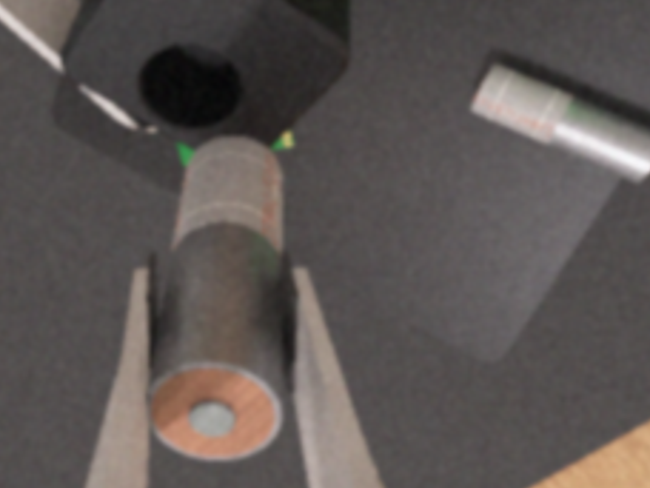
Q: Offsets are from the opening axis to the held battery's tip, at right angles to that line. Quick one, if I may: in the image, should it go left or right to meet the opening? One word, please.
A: left
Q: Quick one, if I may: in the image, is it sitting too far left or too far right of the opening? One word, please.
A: right
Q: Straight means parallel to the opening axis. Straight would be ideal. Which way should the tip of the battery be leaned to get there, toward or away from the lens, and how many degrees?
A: Toward the lens, 11.3°
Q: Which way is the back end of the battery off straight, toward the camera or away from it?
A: Toward the camera, by 11.3°.
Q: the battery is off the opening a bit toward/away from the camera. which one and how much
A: away, 13 mm
